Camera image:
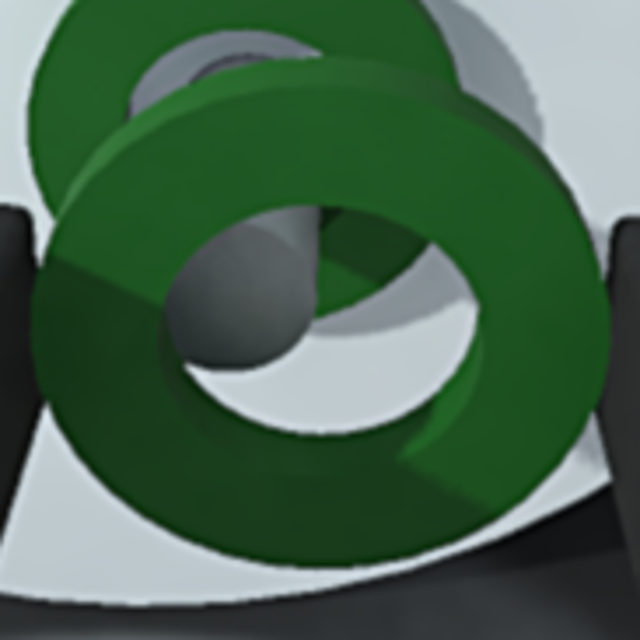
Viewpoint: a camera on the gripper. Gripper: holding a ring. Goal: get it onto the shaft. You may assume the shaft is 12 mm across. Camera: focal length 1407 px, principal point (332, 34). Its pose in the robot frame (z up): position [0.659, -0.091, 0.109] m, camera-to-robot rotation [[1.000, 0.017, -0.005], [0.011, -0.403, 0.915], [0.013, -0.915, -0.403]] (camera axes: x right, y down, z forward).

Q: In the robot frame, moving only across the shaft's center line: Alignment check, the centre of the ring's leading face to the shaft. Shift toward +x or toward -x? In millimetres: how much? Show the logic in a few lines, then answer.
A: Move to the right ≈ -6.2 mm, along [1.00, 0.00, -0.08]
Move further from the camera ≈ 1.9 mm, along [-0.08, 0.00, -1.00]
x: -6.2 × 1.0 + 1.9 × -0.08 = -6.4 mm
So: 6.4 mm -x

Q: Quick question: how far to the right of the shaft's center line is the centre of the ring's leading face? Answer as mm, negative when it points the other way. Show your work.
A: Leading end at (321, 306), shaft at (225, 298)
Gap along the axis ≈ 2.8 mm
Pushed straight on, it lands at (322, 282)
Its miss has a component of 95.2 px to the right
Scale that way ≈ 15.32 px/mm
Offset = 95.2 / 15.32 = 6.2 mm
So: 6.2

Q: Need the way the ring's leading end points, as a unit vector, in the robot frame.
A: [0.00, 1.00, -0.01]

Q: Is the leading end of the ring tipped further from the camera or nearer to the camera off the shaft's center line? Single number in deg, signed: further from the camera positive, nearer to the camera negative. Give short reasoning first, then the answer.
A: Leading end at (321, 306)
10 mm back along its center line: (318, 407)
If it were straight, that would be at (318, 408)
The difference has a component of 1.7 px nearer to the camera
At about 14.25 px/mm, that's 1.7 / 14.25 = 0.1 mm
Its tail end leans asin(0.1 / 10) = 1° that way, so its leading end points further from the camera
So: 1

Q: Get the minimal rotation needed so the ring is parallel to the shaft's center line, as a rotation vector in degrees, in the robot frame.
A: [1, 0, 0]

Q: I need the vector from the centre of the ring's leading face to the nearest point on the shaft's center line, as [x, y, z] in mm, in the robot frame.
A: [-6.3, 0.0, -1.4]

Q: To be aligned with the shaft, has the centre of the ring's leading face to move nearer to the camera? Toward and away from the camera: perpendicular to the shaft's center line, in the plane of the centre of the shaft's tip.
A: No

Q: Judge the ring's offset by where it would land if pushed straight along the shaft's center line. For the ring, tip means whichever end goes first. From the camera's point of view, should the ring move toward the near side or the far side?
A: Toward the far side.

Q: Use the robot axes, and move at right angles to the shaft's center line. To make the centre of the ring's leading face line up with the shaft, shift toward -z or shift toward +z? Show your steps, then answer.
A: Move to the right ≈ -6.2 mm, along [1.00, 0.00, -0.08]
Move further from the camera ≈ 1.9 mm, along [-0.08, 0.00, -1.00]
z: -6.2 × -0.08 + 1.9 × -1.0 = -1.4 mm
So: -z
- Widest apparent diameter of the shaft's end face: 182 px
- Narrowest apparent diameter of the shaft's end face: 152 px
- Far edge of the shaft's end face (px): (219, 372)
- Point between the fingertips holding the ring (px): (321, 311)
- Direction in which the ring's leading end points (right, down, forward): [0.01, -0.39, 0.92]
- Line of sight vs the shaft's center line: 35°
